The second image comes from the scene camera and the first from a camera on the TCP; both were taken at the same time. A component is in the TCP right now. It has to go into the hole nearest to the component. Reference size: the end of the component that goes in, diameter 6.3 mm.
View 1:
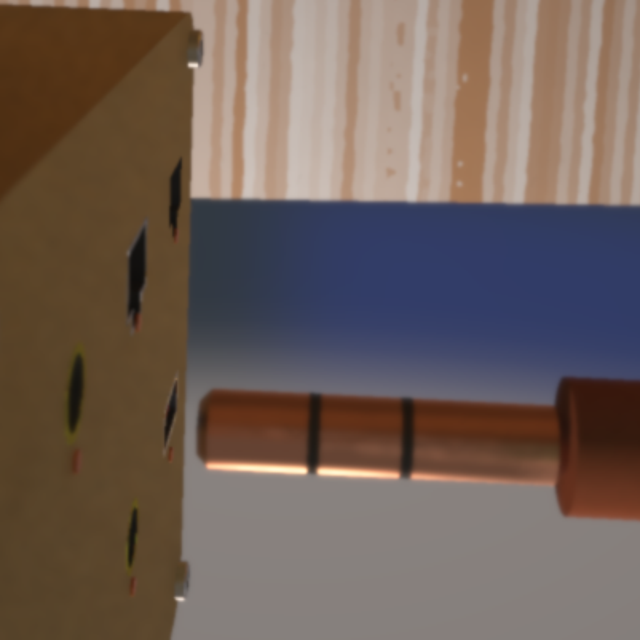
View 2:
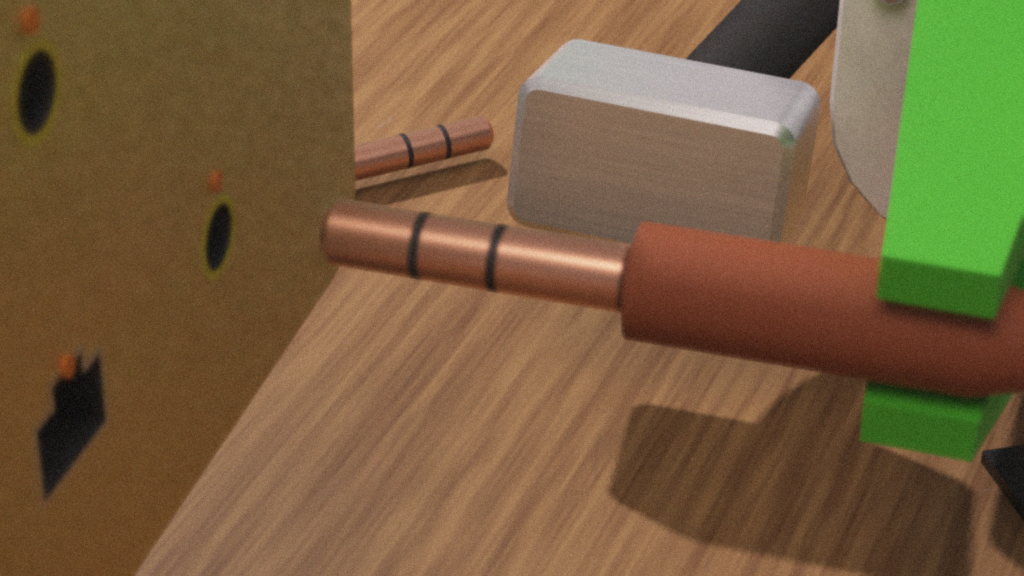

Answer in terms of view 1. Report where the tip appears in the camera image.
[199, 427]
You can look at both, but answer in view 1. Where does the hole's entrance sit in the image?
[75, 392]
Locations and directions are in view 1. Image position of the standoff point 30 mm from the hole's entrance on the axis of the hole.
[434, 410]
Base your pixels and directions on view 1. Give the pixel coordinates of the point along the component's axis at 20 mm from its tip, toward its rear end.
[441, 439]
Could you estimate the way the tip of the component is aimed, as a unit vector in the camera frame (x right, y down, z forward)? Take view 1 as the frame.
[-1.00, -0.04, 0.03]
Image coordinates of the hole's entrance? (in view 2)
[218, 237]
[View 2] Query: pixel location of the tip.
[327, 230]
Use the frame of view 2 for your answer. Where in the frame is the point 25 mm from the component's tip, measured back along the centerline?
[582, 271]
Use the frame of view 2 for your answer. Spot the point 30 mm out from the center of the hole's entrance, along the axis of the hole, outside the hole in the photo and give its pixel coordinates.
[519, 286]
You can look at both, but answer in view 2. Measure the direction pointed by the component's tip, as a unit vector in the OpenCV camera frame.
[-0.96, -0.16, 0.23]
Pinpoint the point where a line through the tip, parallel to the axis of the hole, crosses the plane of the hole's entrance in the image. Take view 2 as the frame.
[223, 213]
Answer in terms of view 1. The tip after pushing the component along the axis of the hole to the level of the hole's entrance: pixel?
[71, 420]
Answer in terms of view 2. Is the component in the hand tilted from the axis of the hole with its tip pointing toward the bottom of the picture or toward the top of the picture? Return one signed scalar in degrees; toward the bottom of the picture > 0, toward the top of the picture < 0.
0
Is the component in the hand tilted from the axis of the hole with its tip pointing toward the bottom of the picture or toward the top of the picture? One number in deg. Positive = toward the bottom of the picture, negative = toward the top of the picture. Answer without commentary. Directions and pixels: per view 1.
0
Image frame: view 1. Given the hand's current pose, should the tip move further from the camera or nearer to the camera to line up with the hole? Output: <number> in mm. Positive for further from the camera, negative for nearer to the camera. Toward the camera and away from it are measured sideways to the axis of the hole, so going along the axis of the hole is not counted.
0.6
